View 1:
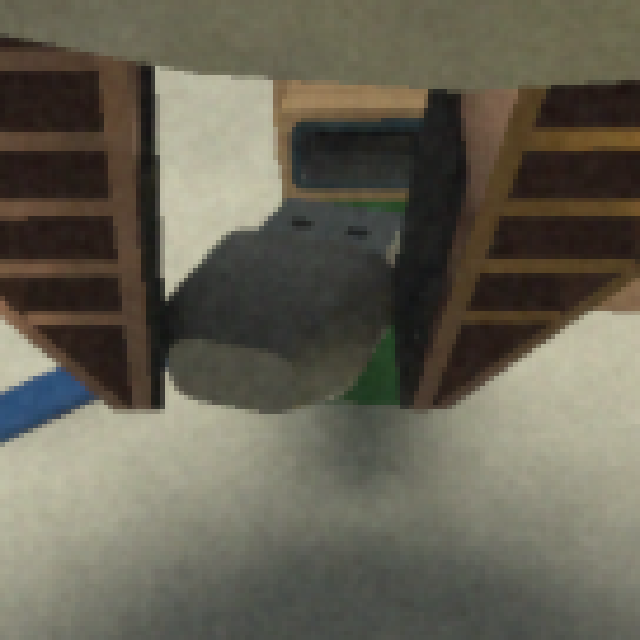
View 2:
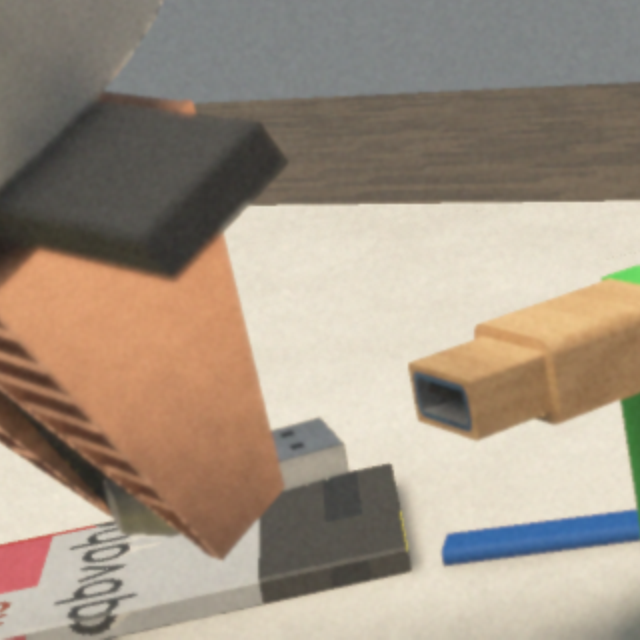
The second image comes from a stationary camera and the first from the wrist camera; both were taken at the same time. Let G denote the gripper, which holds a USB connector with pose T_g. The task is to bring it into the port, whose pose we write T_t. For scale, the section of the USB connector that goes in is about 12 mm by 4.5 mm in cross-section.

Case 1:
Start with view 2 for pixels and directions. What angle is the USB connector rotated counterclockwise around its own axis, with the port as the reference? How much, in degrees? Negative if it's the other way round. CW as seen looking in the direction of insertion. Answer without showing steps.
-3
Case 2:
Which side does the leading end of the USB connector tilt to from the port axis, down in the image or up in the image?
down
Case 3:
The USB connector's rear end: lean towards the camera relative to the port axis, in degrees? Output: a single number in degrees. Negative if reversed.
-13
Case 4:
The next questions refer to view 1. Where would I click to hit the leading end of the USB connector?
(347, 228)
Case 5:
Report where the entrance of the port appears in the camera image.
(362, 155)
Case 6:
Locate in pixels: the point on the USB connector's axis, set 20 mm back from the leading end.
(275, 320)
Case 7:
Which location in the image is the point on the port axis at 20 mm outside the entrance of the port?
(351, 233)
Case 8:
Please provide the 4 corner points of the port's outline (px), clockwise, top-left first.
(299, 129), (427, 128), (425, 180), (300, 181)
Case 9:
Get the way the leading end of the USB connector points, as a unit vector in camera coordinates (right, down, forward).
[0.35, -0.61, 0.71]
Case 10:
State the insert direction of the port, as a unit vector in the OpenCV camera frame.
[0.13, -0.64, 0.76]
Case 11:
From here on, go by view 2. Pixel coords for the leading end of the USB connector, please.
(335, 443)
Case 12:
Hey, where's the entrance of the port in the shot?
(442, 401)
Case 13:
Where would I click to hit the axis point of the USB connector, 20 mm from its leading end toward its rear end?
(190, 484)
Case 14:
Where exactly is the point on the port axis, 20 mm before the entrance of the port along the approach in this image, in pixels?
(319, 446)
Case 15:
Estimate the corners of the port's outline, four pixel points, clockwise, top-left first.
(416, 376), (463, 391), (469, 426), (422, 410)
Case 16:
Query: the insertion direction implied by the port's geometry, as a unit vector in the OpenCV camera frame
[0.75, -0.23, 0.62]
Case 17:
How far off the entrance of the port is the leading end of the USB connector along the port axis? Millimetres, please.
17.3 mm
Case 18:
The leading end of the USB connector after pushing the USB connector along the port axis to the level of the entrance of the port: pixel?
(440, 404)
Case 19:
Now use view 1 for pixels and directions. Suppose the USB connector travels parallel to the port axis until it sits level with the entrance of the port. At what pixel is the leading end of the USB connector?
(357, 161)
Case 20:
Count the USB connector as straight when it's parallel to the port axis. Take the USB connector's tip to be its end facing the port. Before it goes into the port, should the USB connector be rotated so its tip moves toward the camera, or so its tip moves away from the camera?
It should be rotated so its tip moves away from the camera.
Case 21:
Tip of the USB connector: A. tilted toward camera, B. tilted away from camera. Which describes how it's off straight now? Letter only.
A
